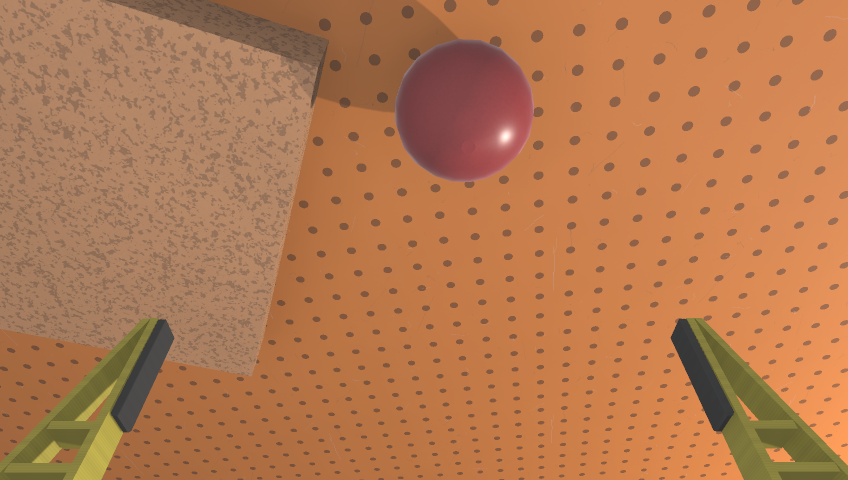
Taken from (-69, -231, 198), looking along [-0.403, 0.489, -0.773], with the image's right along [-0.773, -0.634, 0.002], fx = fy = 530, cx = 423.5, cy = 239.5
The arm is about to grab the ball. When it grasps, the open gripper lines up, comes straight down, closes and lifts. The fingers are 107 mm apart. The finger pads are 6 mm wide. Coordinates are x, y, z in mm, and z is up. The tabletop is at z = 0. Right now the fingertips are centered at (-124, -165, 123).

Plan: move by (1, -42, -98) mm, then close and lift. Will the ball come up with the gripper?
No.
